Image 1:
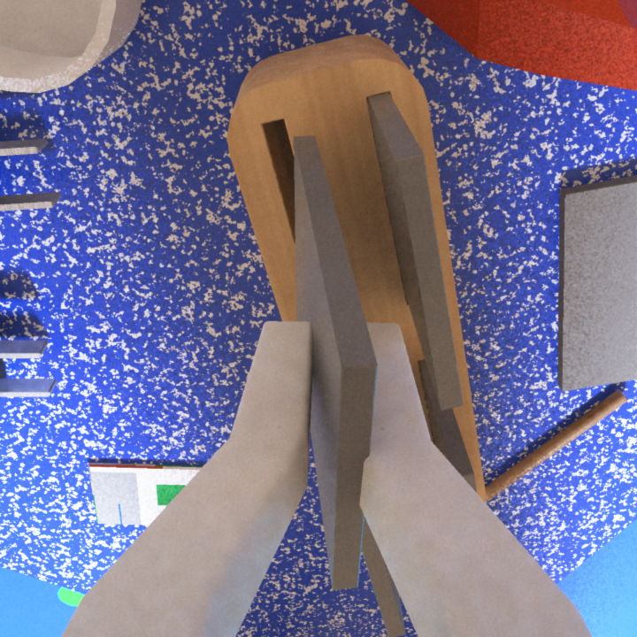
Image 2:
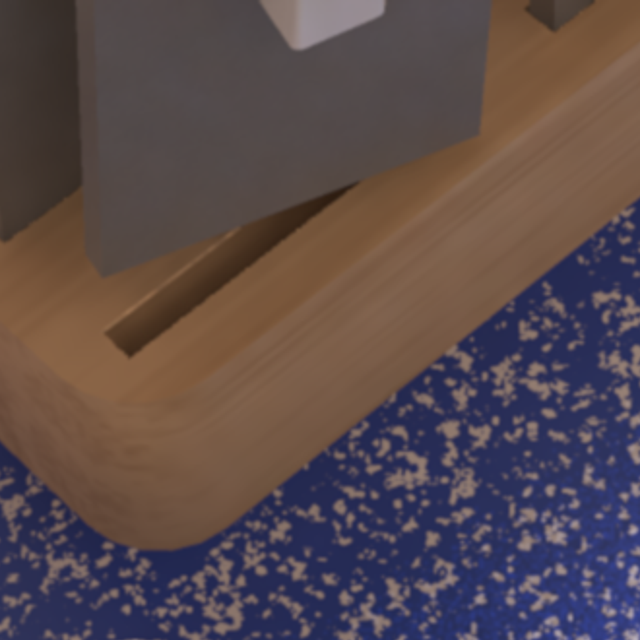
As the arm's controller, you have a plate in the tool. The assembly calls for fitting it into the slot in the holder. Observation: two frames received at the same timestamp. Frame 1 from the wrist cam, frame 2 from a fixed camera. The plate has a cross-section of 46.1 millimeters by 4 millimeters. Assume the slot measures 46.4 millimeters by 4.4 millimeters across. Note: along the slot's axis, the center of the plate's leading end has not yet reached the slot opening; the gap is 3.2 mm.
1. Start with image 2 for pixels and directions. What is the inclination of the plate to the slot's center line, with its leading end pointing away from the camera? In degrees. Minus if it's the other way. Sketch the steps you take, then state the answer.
If it were straight, the plate would be seen about 36° from end-on
It's seen about 44° from end-on
Its tail end leans 44 - 36 = 8° further from the camera, so its leading end points nearer to the camera
=> -8

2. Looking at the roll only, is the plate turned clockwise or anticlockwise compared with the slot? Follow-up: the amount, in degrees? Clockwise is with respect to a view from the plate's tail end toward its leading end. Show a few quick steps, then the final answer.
Across its leading end, its midline runs from [93, 267] to [470, 124]
Matched to the slot, that would run from [122, 299] to [440, 95]
So it's rolled about 13° clockwise
=> 13° clockwise

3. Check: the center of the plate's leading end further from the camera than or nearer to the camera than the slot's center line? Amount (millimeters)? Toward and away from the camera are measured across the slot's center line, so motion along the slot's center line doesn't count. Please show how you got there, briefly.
Image 2: leading end at [286, 194], slot at [278, 219]
Image 1: leading end at [304, 242], slot at [302, 230]
Let g be the gap along the axis, d the offset away from image 2's camera, and s the offset to the right in image 2
s ≈ 1.0 mm
In image 2 it looks 2.6 mm out along the axis: 0.59 g + 0.81 d = 2.6
In image 1 it looks 0.4 mm across the axis (right is positive): 0.9 d - 0.43 s = 0.4
Solving: g = 3.1 mm, d = 0.9 mm
=> 0.9 mm further

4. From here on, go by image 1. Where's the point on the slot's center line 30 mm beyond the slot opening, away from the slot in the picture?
[304, 300]

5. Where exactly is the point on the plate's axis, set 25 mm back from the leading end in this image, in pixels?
[318, 316]

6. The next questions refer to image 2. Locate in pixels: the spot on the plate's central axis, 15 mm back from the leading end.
[289, 94]

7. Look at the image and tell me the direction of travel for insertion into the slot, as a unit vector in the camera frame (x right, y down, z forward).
[0.01, 0.51, 0.86]

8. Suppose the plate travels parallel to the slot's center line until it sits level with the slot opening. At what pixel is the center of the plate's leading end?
[287, 211]

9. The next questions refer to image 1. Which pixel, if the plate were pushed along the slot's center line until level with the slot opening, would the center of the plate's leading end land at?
[304, 235]
